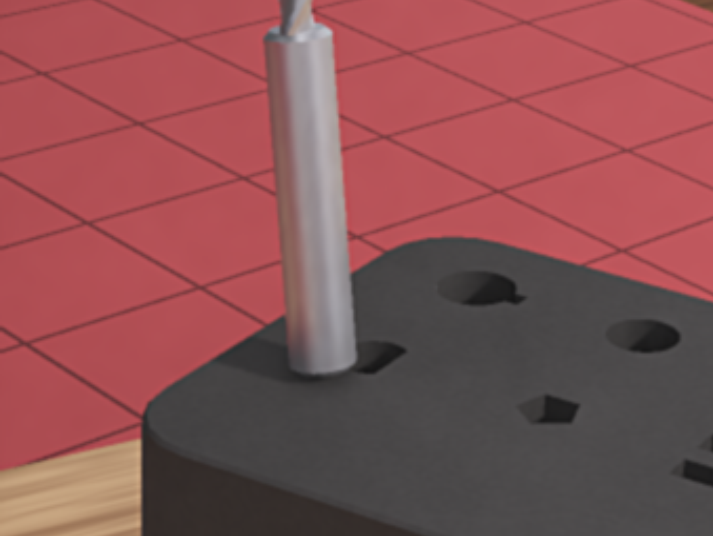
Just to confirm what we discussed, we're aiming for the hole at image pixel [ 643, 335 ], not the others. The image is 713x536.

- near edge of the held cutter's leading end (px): (321, 377)
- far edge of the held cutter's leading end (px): (325, 359)
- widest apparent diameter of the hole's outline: 75 px
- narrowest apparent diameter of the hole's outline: 34 px
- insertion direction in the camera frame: [-0.08, 0.95, 0.30]
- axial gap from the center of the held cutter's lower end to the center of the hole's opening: 0.08 cm
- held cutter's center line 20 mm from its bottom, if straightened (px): (329, 171)
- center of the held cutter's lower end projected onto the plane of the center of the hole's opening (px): (323, 375)
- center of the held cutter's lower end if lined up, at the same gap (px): (643, 328)

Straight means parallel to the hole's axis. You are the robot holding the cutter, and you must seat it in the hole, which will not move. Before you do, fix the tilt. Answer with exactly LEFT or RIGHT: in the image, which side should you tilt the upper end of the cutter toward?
RIGHT

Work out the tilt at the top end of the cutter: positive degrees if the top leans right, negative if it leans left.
-6.2°

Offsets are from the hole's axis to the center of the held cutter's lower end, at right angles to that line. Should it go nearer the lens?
No

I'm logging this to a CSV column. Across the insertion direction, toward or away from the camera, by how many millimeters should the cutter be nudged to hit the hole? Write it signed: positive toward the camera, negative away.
-10.3

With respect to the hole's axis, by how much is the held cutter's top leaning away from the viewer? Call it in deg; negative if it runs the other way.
7.6

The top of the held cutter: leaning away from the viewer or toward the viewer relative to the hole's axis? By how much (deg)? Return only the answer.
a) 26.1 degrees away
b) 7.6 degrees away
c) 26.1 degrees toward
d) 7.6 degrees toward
b
